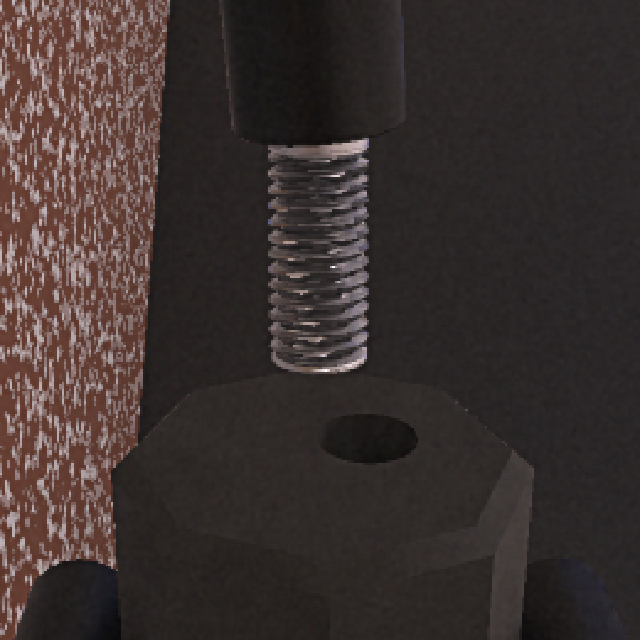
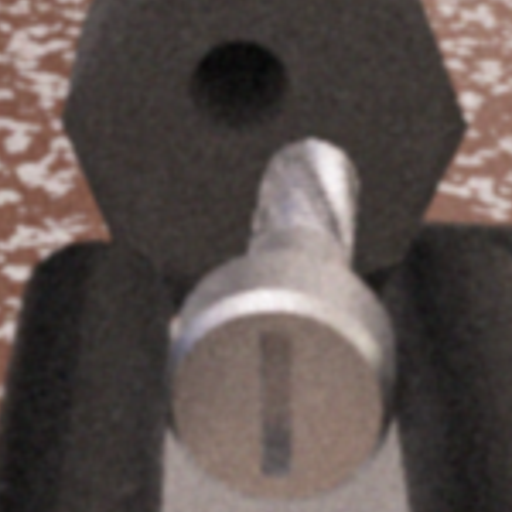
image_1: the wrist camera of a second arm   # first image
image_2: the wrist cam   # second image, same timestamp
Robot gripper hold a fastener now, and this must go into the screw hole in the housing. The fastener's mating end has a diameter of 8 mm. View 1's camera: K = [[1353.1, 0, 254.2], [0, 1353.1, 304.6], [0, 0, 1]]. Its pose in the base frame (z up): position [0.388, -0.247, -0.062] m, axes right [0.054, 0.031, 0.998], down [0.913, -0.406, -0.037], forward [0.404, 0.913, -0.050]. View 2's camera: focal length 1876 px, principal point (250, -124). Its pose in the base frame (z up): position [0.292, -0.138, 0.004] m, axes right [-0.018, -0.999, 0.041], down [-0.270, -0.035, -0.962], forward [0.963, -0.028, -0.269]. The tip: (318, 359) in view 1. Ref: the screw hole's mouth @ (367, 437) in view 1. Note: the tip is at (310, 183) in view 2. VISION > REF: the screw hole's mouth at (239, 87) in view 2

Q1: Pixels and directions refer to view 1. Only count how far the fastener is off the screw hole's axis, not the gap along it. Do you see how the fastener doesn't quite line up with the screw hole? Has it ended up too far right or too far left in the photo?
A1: It's ended up too far left.
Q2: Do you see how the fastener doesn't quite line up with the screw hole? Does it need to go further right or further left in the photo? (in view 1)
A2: It needs to go further right.
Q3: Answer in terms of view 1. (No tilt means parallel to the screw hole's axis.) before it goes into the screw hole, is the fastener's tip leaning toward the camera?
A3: yes
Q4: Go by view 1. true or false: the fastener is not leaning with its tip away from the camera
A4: true
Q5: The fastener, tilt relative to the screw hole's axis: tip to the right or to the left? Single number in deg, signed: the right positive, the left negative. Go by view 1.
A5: 1
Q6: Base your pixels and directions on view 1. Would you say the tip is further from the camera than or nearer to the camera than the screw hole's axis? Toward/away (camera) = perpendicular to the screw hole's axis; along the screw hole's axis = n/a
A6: nearer
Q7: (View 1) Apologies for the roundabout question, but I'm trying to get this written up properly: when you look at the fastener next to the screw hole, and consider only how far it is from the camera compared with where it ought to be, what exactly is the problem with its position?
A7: It's too close to the camera
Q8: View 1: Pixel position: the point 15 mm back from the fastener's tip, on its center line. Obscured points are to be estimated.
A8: (318, 177)
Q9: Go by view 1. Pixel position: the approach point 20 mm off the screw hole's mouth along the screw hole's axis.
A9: (372, 224)
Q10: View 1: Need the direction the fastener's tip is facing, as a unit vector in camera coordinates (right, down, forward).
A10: [0.02, 0.95, 0.30]
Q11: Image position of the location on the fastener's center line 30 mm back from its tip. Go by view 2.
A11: (284, 355)
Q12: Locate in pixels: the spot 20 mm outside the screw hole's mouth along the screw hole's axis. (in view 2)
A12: (243, 174)
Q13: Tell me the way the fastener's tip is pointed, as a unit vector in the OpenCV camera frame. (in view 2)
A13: [0.09, -0.23, 0.97]
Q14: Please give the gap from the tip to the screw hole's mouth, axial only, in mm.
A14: 11 mm
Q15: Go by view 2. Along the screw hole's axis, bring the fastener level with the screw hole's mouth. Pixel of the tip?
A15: (304, 136)
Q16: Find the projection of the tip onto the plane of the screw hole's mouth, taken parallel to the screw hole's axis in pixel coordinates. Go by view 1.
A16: (318, 472)
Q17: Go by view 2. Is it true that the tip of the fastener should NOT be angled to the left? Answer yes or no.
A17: no
